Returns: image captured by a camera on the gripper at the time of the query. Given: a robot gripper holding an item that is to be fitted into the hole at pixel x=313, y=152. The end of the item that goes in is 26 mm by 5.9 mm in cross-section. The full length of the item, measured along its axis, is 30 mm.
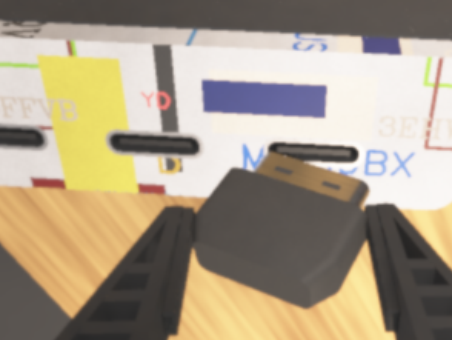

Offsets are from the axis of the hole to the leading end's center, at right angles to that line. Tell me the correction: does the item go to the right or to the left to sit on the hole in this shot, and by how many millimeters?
To the left, 1 millimeter

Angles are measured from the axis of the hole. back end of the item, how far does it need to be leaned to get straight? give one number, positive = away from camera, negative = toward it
-13°

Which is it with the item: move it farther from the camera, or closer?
Move it farther from the camera, 17 mm.

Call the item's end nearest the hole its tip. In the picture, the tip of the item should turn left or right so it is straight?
left

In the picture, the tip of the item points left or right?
right
